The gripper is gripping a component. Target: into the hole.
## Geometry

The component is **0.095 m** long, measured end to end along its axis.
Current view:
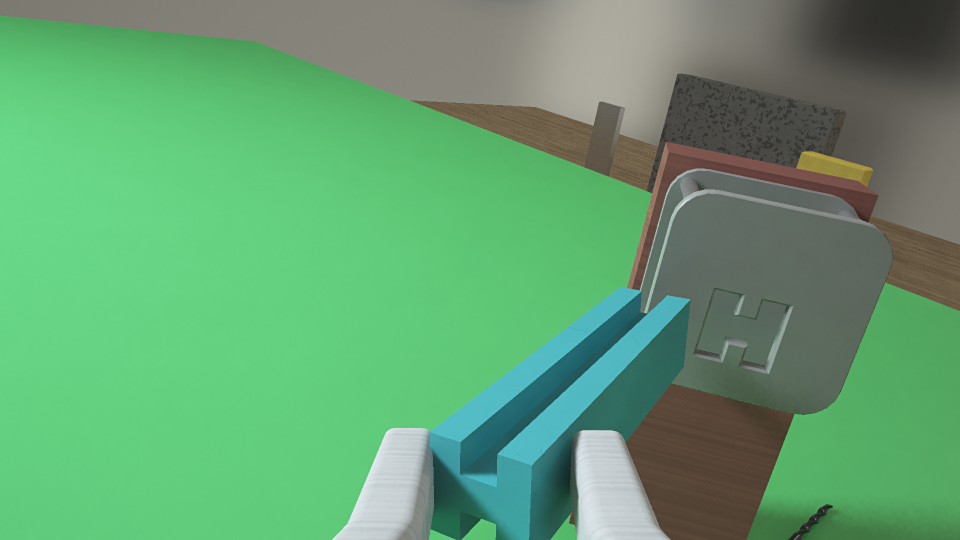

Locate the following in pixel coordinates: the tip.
(651, 326)

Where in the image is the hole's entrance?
(741, 331)

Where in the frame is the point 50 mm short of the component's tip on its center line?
(581, 396)

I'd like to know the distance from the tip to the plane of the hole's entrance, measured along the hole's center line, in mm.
12 mm

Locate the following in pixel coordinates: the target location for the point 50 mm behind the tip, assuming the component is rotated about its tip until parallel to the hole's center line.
(657, 417)

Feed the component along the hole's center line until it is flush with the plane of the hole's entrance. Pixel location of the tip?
(650, 310)

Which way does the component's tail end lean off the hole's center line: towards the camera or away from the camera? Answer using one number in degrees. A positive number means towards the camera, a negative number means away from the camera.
+8

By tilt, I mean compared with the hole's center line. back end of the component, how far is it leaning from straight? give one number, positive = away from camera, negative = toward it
-8°

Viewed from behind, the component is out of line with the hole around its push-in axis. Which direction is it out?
Counterclockwise

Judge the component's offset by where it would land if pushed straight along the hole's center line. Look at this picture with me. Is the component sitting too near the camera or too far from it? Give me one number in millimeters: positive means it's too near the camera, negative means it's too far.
+11 mm

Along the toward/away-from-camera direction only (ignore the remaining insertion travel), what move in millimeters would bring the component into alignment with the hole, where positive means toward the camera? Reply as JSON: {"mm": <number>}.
{"mm": -11}

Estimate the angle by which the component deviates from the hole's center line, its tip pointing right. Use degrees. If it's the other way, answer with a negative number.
+18

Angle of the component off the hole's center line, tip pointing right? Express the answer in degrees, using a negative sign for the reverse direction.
+18

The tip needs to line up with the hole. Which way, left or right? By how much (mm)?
Right, 24 mm

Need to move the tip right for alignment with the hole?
Yes

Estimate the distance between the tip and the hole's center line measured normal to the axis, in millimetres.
27 mm
